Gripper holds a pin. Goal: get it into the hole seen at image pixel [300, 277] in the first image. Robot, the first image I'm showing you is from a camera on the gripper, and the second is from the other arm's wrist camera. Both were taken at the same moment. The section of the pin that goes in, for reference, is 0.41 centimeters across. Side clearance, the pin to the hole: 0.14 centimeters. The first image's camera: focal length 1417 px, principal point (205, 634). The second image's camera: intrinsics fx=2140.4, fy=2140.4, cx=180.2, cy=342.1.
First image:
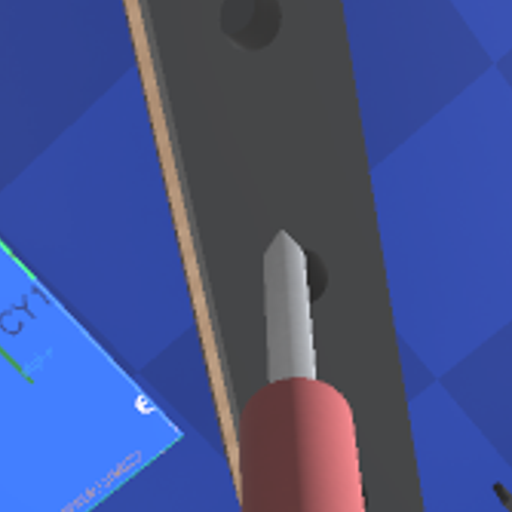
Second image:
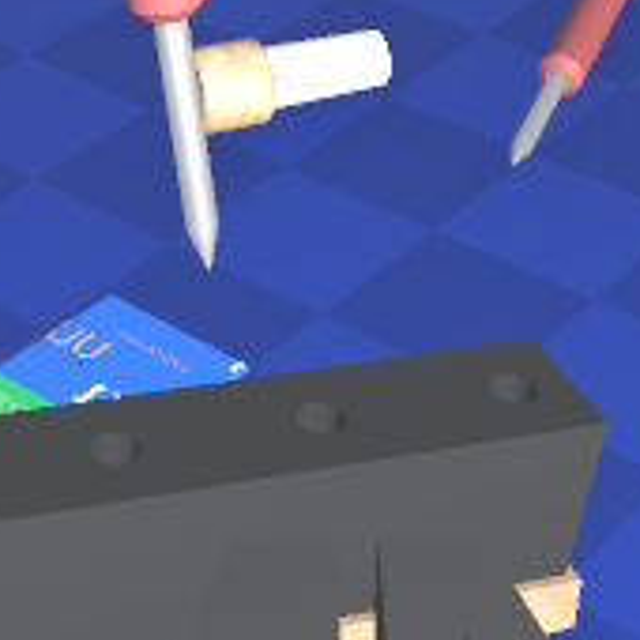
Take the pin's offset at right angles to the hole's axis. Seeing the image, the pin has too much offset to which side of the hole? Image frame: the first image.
The left

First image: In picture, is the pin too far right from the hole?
No
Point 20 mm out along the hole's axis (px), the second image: (131, 322)
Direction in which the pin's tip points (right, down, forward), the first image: [0.01, -0.66, 0.76]
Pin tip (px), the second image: (208, 267)
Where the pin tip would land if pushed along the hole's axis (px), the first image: (253, 190)
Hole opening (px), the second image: (116, 449)
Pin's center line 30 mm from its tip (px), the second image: (175, 51)

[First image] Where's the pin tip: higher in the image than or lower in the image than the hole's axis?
Higher

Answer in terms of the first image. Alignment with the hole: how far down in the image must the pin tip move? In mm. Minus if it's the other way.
10
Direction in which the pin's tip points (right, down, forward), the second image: [0.14, 0.85, 0.51]
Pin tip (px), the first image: (282, 233)
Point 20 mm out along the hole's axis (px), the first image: (327, 320)

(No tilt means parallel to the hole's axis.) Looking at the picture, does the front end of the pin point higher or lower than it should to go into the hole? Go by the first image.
higher

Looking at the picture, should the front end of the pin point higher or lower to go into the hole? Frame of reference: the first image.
lower
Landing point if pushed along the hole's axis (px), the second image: (187, 421)
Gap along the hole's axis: 24 mm

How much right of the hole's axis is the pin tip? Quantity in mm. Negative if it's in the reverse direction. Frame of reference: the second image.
9

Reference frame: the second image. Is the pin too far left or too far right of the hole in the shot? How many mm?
Right, 9 mm
